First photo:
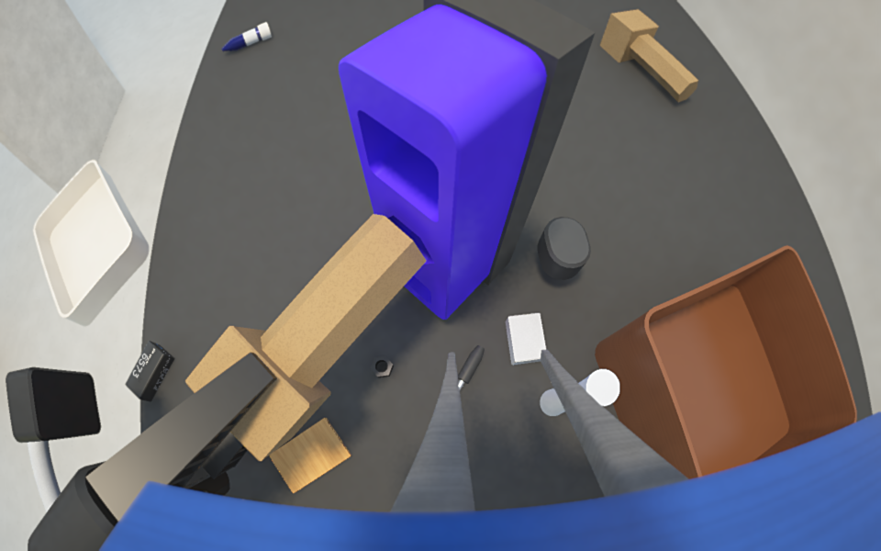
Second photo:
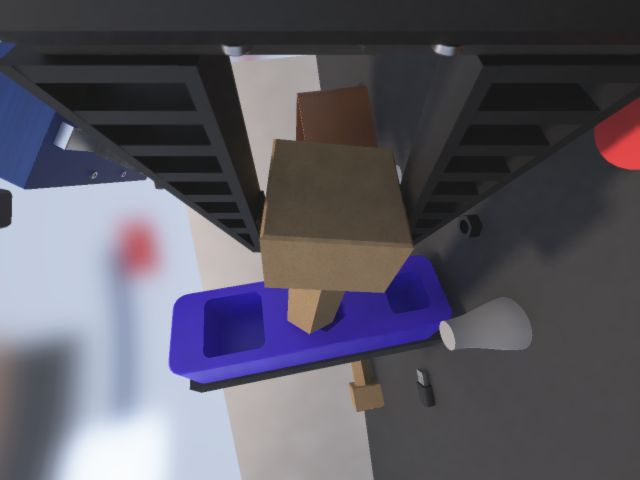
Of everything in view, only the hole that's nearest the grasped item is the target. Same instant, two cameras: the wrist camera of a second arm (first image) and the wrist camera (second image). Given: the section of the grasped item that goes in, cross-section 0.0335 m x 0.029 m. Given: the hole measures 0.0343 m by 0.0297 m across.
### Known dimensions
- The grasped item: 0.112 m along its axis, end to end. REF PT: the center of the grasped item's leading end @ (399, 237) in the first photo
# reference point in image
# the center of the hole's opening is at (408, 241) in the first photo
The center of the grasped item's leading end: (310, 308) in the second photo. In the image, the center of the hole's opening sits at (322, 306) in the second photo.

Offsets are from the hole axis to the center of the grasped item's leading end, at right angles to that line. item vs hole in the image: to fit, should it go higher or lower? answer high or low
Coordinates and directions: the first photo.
low
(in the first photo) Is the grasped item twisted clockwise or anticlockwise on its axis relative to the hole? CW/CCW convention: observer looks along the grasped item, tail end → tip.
Clockwise
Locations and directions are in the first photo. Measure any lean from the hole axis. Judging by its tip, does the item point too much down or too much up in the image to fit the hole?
up
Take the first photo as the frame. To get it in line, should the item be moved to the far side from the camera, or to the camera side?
To the far side from the camera, 7 mm.
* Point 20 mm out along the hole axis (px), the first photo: (378, 269)
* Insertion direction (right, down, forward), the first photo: [0.68, -0.68, 0.28]
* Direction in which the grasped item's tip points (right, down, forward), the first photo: [0.66, -0.73, 0.17]
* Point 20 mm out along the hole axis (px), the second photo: (322, 295)
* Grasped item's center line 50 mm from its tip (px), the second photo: (318, 272)
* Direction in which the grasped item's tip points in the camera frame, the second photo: [-0.11, 0.57, 0.82]
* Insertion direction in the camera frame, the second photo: [0.00, 0.53, 0.85]
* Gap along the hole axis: 4 mm
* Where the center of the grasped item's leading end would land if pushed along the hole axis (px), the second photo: (310, 310)
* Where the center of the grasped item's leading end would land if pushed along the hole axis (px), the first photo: (405, 231)
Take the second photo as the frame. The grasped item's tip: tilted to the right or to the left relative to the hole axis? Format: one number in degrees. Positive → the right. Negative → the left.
-6.3
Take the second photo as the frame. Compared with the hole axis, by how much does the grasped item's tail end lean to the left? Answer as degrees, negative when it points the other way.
-6.3
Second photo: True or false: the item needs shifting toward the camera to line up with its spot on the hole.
False
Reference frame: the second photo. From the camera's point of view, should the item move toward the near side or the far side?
Toward the far side.
